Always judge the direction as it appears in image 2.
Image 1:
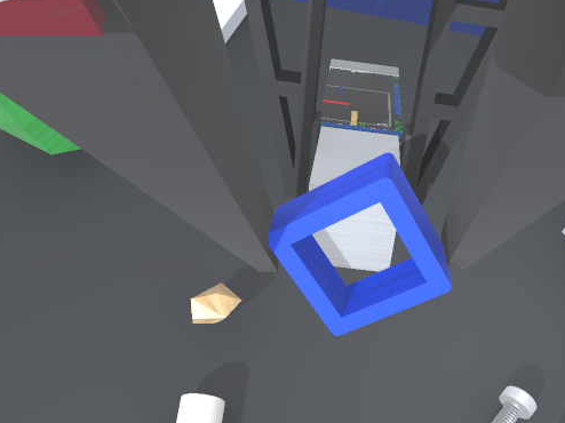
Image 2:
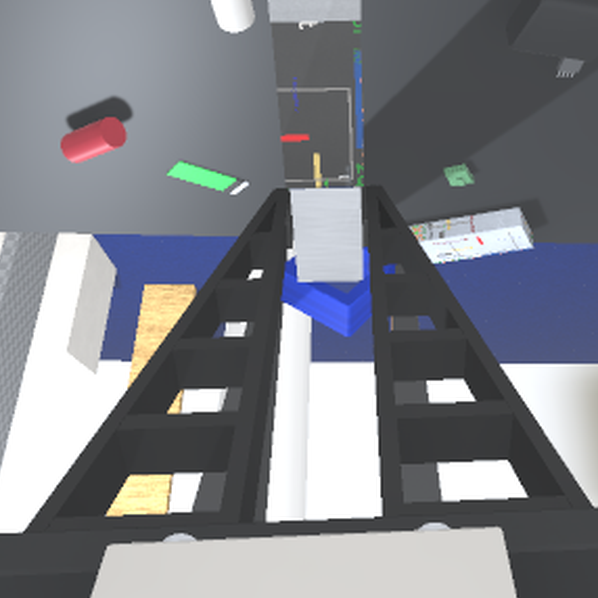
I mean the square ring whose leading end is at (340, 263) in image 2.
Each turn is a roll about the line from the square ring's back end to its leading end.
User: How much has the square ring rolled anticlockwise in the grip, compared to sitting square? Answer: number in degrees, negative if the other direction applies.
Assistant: -29
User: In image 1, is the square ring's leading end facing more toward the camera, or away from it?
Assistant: Away
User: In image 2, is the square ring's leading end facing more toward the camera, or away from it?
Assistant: Toward
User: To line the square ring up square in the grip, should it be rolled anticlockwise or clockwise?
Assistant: Anticlockwise
